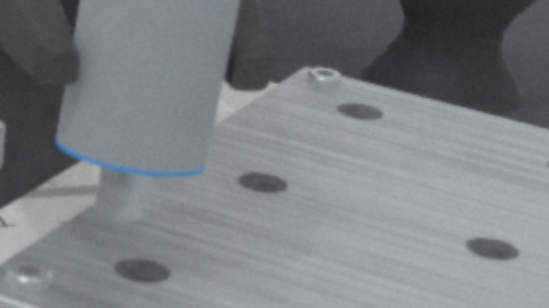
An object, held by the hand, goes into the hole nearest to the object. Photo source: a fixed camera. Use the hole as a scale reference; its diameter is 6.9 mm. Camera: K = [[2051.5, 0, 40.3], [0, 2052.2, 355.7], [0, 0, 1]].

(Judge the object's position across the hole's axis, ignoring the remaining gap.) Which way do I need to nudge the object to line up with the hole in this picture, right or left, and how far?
Right, 3.5 mm
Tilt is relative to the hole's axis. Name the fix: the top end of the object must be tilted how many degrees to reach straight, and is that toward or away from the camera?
7 degrees toward the camera
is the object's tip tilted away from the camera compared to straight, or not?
no
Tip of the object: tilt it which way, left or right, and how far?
4° to the right
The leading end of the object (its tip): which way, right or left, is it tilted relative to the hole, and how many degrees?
Left, 4°
